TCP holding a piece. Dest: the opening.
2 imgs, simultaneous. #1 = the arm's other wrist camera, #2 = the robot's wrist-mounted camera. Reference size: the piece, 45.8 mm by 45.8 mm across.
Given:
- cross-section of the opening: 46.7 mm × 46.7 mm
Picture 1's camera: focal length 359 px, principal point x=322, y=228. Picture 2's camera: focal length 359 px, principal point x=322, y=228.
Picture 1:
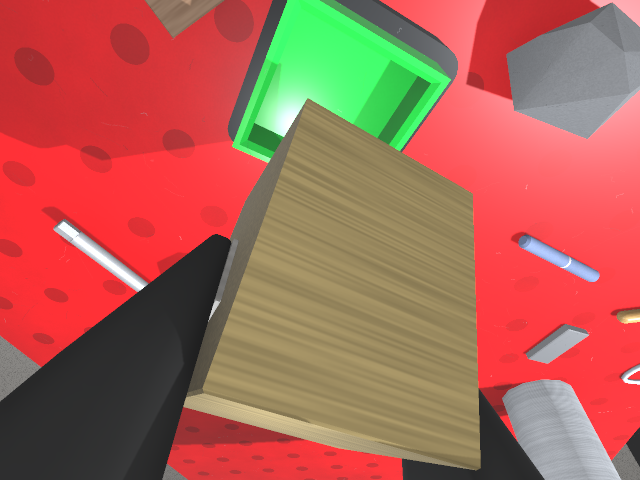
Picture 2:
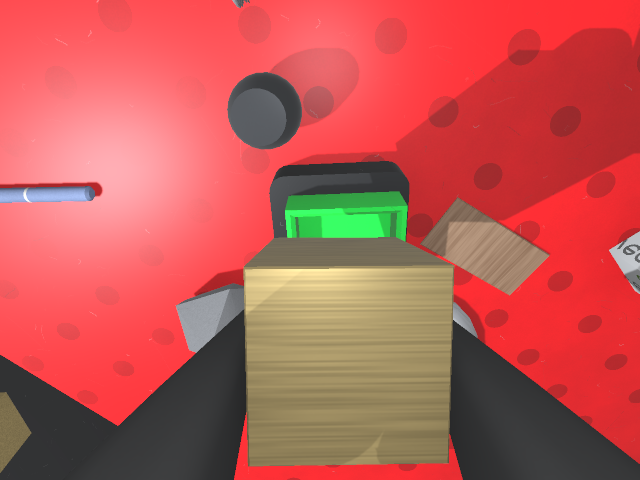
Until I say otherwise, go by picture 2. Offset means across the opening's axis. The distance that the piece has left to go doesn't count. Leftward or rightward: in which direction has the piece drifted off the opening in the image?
Leftward
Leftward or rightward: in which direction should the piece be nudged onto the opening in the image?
Rightward
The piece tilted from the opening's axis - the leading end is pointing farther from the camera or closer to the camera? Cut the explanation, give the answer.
farther
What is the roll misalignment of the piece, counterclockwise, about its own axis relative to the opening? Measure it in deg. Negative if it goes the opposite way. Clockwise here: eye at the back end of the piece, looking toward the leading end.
-2.5
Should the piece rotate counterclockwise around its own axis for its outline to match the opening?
yes
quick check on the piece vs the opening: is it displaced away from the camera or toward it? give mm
toward the camera, 6 mm
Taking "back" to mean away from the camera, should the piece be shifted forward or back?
back
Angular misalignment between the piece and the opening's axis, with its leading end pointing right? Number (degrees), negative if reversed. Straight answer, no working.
-3.0
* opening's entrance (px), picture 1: x=334, y=115
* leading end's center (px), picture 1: x=345, y=196
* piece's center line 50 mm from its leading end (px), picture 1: x=304, y=387
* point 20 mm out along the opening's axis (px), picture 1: x=334, y=141
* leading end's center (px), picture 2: x=335, y=297
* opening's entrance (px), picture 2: x=346, y=261
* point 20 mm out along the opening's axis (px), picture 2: x=349, y=285
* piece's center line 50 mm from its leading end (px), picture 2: x=346, y=353
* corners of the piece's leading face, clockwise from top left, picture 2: x=274, y=237, x=395, y=237, x=394, y=354, x=275, y=355
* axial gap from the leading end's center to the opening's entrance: 37 mm
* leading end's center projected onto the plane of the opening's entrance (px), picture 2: x=332, y=250
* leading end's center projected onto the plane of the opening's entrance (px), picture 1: x=342, y=138
